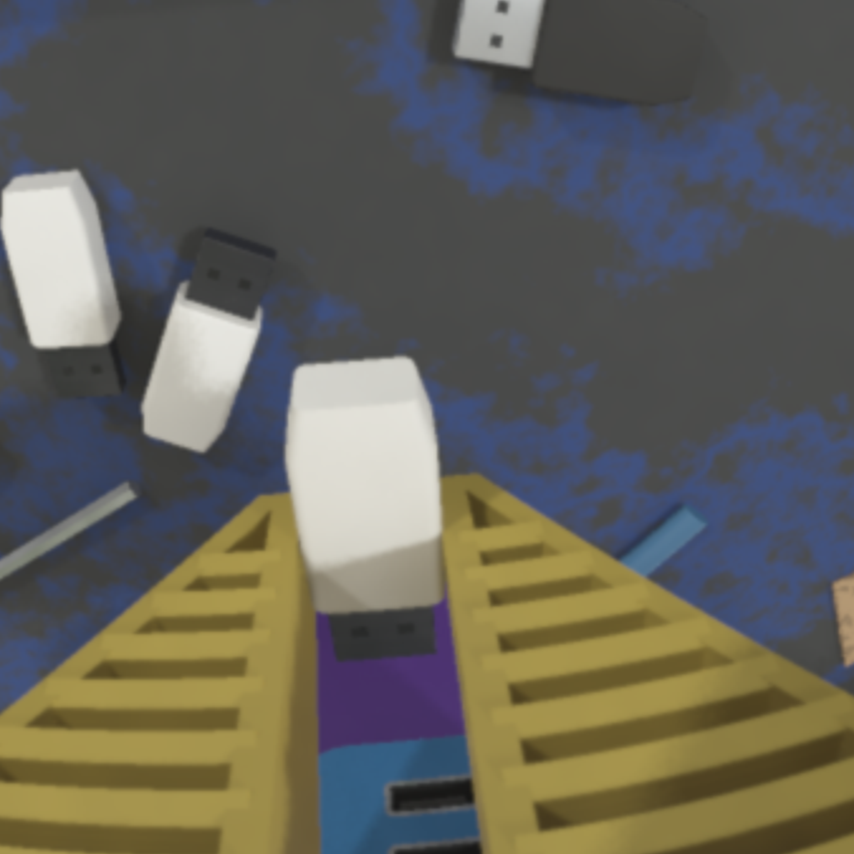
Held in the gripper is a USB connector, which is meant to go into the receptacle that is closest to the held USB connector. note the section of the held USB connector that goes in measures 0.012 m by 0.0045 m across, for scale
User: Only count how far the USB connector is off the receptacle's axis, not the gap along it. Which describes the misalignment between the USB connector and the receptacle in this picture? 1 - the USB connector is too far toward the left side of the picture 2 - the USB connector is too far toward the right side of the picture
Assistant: 1
